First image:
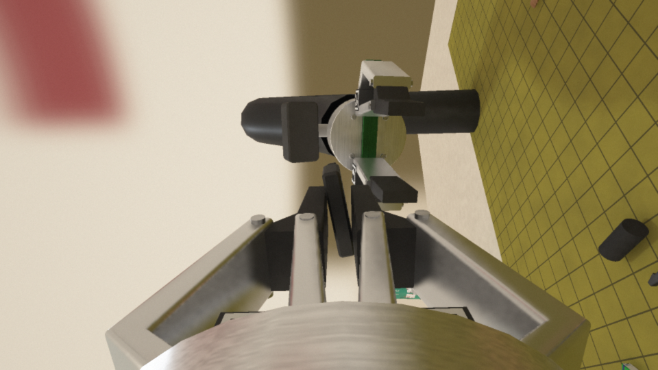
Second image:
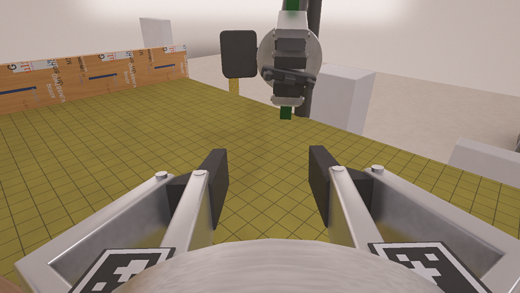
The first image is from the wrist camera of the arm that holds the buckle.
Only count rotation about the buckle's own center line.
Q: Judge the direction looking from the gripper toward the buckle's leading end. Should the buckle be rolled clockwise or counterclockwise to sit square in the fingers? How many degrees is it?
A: 9° clockwise
